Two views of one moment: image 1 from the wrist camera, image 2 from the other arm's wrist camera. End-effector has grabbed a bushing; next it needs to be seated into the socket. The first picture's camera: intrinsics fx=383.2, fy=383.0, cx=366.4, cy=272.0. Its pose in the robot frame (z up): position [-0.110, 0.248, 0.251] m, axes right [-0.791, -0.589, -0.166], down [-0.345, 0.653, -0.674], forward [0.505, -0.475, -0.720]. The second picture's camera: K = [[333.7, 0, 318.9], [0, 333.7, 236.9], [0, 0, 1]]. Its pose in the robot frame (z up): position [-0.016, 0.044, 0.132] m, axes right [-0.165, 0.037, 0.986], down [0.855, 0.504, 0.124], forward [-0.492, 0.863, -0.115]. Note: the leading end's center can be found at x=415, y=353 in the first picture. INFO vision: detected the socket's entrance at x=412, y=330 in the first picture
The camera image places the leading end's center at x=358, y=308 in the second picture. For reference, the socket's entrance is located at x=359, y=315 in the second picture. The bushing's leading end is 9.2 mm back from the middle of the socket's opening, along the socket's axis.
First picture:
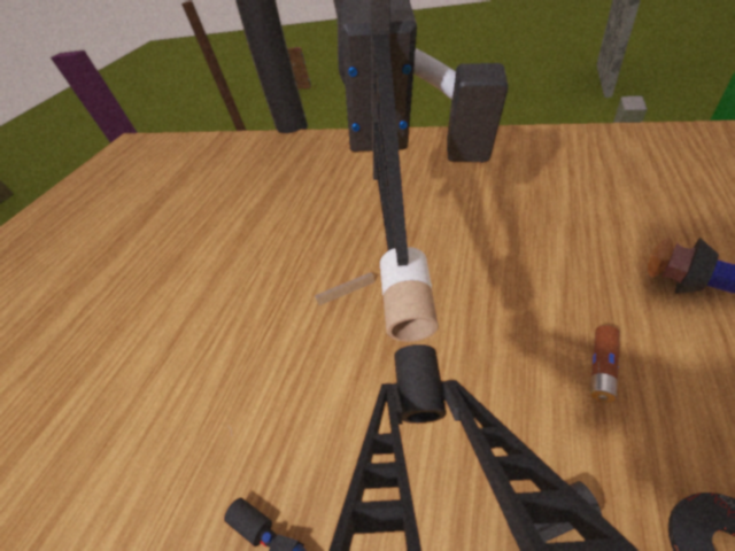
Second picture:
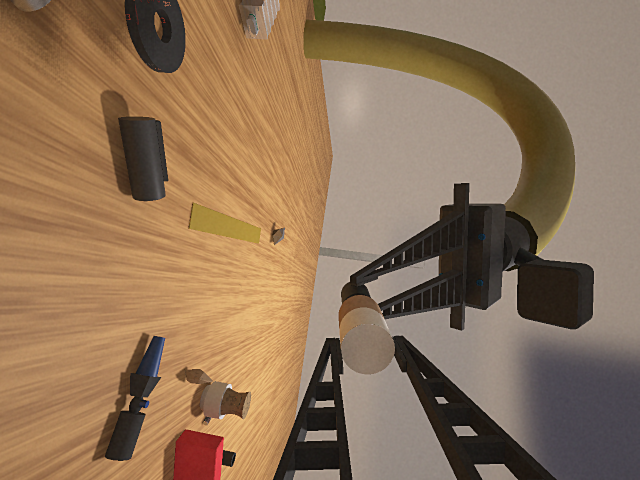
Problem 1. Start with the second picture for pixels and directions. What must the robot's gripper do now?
It's lined up and straight, so slide it straight in.
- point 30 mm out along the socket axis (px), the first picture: x=424, y=416
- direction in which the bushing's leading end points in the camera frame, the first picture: [-0.05, -0.79, 0.61]
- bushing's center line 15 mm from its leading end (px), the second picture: x=355, y=297
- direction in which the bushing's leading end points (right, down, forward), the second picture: [-0.03, 0.15, -0.99]
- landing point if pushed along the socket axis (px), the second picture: x=359, y=315
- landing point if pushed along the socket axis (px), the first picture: x=411, y=330
